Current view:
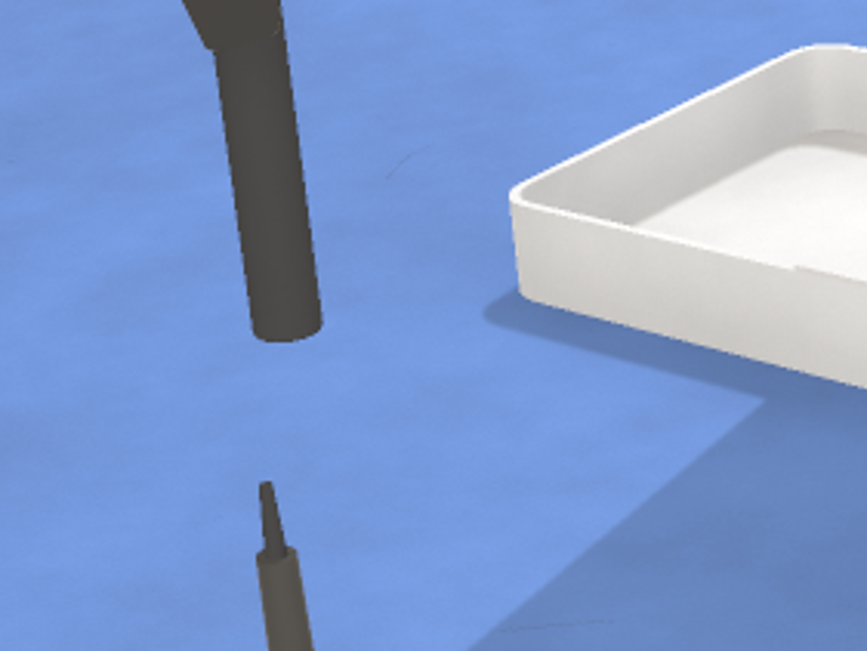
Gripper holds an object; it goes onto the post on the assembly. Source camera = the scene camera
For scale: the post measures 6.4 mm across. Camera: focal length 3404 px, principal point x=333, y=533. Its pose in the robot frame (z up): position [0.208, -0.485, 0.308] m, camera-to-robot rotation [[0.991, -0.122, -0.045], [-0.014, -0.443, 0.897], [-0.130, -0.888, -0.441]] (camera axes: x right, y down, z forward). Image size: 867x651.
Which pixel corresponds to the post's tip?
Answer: x=265, y=484
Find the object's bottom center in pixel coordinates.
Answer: x=288, y=329
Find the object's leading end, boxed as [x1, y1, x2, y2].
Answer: [253, 316, 323, 343]
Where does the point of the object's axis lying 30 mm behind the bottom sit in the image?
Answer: x=259, y=115
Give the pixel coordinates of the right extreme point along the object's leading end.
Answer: x=323, y=324
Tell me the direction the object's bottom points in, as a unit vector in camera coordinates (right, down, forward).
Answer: [0.12, 0.90, 0.42]
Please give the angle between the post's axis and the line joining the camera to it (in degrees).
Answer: 65 deg
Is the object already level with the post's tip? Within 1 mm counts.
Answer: No
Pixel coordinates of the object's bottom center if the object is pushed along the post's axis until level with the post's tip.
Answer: x=308, y=463
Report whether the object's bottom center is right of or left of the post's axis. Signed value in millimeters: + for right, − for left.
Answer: 6.1
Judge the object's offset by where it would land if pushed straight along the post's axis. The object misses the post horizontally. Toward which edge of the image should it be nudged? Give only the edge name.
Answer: left
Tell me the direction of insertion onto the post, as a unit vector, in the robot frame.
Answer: [0.00, 0.00, -1.00]
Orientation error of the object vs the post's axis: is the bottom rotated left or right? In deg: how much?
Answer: Left, 1 deg
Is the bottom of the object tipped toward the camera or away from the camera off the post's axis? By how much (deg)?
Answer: Toward, 1 deg
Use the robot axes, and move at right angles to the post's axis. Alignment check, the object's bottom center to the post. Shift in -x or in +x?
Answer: -x
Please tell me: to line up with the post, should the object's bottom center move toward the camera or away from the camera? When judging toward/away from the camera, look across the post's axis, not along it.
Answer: Toward
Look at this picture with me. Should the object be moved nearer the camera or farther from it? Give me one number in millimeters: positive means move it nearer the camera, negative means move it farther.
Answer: +4.5 mm
